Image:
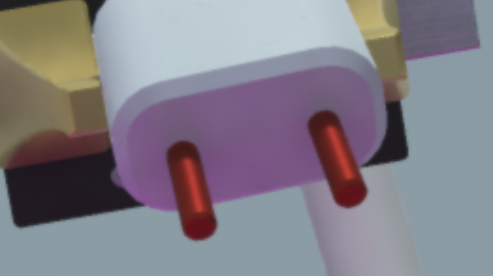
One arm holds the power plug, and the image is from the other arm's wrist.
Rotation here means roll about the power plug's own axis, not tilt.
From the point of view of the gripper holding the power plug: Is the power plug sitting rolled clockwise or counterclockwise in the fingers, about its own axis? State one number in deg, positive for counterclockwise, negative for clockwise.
-3
